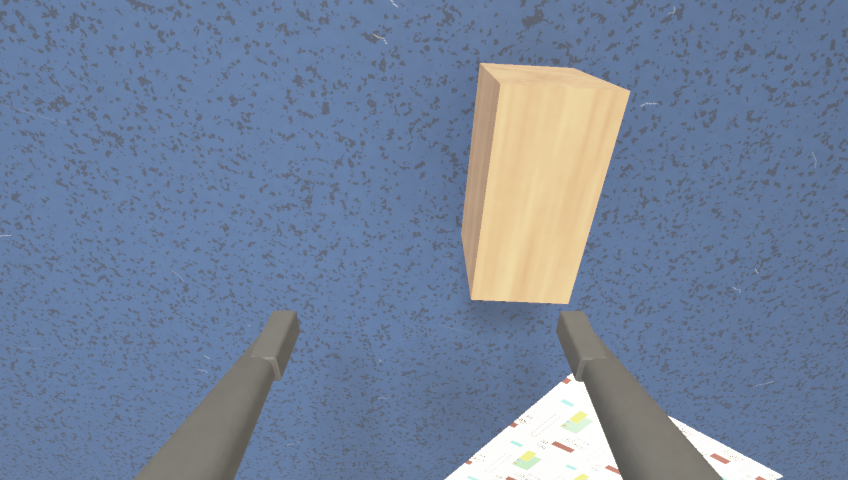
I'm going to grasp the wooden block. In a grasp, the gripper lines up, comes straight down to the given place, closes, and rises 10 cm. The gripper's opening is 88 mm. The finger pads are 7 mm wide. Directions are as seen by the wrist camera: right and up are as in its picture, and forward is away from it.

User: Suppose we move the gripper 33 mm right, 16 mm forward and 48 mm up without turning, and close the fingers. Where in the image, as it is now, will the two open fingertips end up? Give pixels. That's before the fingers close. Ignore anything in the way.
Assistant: [397, 185] and [630, 185]

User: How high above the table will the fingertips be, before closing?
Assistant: 33 mm

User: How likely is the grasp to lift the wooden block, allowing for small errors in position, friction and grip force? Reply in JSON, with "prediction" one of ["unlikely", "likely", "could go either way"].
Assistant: {"prediction": "likely"}

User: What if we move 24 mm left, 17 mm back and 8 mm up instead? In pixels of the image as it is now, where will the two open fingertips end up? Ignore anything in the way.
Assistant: [199, 307] and [494, 307]

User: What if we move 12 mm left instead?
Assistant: [264, 321] and [523, 321]
